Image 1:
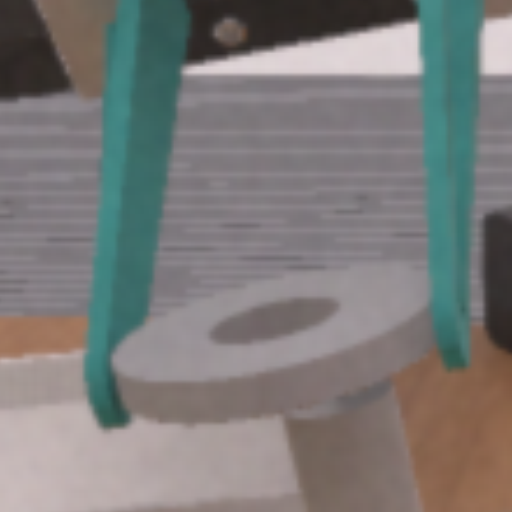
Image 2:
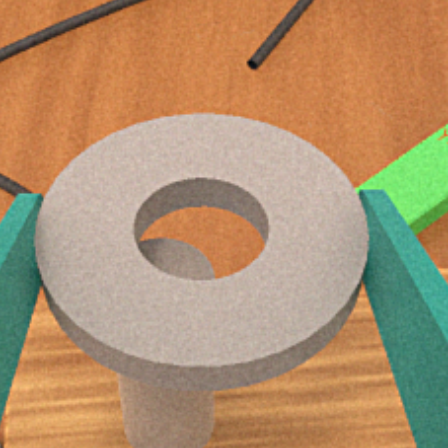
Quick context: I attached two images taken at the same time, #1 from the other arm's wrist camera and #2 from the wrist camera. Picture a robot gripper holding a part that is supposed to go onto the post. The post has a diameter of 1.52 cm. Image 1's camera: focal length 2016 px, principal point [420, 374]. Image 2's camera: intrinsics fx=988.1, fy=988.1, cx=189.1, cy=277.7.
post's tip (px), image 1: [336, 395]
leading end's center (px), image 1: [283, 361]
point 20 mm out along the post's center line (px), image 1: [301, 248]
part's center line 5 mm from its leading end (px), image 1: [274, 325]
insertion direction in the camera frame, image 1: [0.21, 0.93, 0.31]
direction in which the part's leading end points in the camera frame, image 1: [0.21, 0.93, 0.31]
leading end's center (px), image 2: [201, 255]
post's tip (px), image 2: [159, 280]
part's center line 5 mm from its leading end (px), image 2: [201, 230]
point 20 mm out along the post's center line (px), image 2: [152, 178]
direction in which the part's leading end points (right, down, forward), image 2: [0.02, 0.62, 0.78]
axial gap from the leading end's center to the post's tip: 5.7 mm
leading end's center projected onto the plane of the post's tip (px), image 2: [201, 281]
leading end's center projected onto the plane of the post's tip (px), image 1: [293, 401]
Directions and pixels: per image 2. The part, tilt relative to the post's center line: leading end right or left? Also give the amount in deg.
0 deg
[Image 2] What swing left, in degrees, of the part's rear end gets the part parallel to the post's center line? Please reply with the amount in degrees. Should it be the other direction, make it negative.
0
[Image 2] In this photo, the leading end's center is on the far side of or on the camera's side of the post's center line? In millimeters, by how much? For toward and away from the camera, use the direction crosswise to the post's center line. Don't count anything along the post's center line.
0.5 mm to the camera's side
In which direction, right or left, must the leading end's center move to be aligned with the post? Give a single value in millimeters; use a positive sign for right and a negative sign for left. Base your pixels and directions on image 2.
-5.8
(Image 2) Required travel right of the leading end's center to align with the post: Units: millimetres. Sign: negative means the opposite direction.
-5.8
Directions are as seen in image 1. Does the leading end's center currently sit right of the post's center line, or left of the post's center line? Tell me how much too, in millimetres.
5.6 mm left
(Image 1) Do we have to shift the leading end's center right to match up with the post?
yes
